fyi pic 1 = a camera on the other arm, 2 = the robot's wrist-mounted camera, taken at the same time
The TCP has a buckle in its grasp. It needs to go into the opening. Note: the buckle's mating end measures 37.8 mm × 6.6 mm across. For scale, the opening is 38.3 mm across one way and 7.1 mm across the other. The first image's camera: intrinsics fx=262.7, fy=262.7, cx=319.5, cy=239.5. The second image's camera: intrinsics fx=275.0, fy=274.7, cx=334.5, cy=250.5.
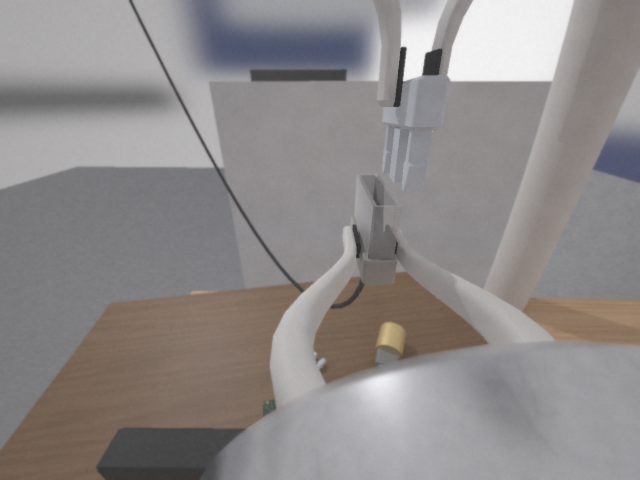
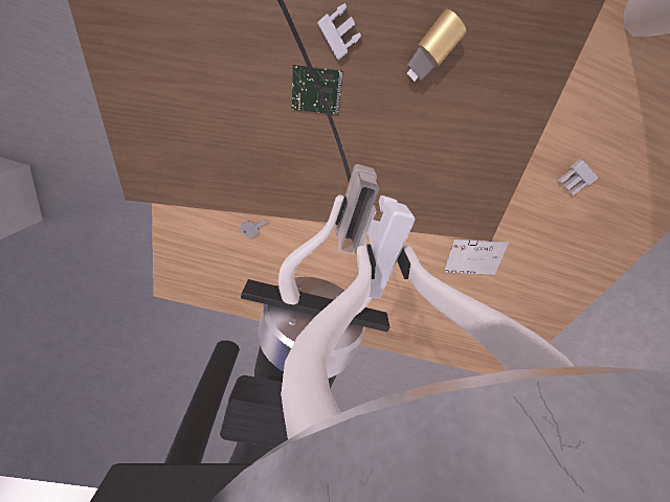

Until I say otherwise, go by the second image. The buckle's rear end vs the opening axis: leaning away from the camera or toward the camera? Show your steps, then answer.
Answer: Leading end at (375, 227)
30 mm back along its center line: (384, 254)
If it were straight, that would be at (383, 257)
The difference has a component of 2.7 px toward the camera
At about 1.94 px/mm, that's 2.7 / 1.94 = 1.4 mm
Its rear end leans asin(1.4 / 30) = 3° that way, so its leading end points away from the camera
Answer: Toward
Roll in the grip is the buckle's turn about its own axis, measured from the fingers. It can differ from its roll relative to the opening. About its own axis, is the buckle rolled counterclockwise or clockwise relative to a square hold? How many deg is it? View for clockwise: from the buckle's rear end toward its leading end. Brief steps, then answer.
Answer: Across its leading end, its midline runs from (369, 225) to (381, 228)
Square in the fingers, that would run from (369, 227) to (381, 227)
So it's rolled about 15° clockwise
Answer: Clockwise, 15°
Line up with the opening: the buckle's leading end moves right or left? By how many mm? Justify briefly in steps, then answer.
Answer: Leading end at (375, 227), opening at (357, 222)
Gap along the axis ≈ 2.8 mm
Pushed straight in, it lands at (374, 224)
Its miss has a component of 16.8 px right
Scale that way ≈ 1.89 px/mm
Offset = 16.8 / 1.89 = 8.9 mm
Answer: Left, 8.9 mm
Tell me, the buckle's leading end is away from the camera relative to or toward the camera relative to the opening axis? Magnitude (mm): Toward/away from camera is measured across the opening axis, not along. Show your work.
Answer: The second image: leading end at (375, 227), opening at (357, 222)
The first image: leading end at (399, 180), opening at (375, 187)
Let g be the gap along the axis, d the offset away from the second image's camera, and s the offset to the right in the second image
s ≈ 8.9 mm
In the second image it looks 4.1 mm out along the axis: 0.43 g + 0.9 d - 0.06 s = 4.1
In the first image it looks 3.6 mm out along the axis: 0.95 g - 0.22 d + 0.21 s = 3.6
Solving: g = 2.7 mm, d = 3.9 mm
Answer: Away, 3.9 mm
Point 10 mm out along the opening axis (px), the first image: (378, 162)
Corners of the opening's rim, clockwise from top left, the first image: (360, 174), (375, 174), (397, 205), (376, 205)
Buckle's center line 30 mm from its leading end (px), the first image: (410, 96)
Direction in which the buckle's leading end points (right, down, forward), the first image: [0.00, 0.90, 0.44]
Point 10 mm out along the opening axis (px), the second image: (358, 230)
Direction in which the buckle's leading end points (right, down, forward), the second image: [0.00, -0.47, 0.88]
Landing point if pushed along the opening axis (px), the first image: (398, 186)
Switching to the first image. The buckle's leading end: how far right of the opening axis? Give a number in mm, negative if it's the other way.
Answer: 9.0
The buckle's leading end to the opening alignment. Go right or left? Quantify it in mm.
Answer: Left, 9.0 mm
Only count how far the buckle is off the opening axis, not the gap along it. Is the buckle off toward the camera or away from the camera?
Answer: away from the camera
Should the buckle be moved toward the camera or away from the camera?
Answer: toward the camera
